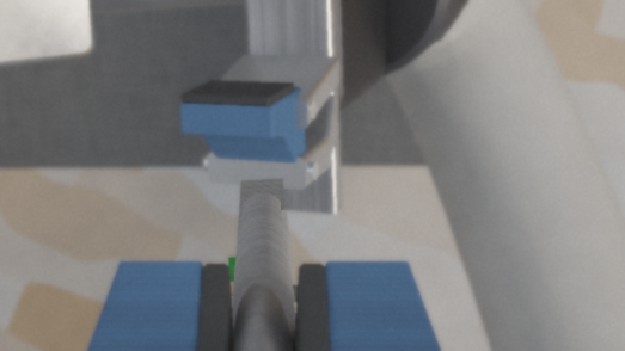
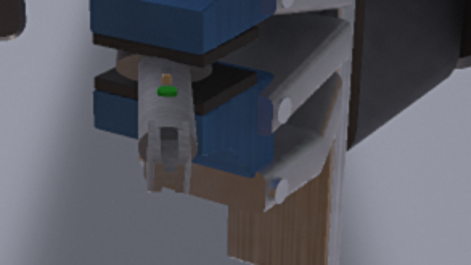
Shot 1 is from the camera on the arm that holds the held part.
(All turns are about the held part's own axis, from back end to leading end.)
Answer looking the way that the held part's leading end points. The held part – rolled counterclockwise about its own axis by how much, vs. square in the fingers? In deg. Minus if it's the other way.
4

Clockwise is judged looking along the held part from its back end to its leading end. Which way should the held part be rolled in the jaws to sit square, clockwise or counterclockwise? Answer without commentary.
Clockwise

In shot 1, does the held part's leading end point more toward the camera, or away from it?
Away
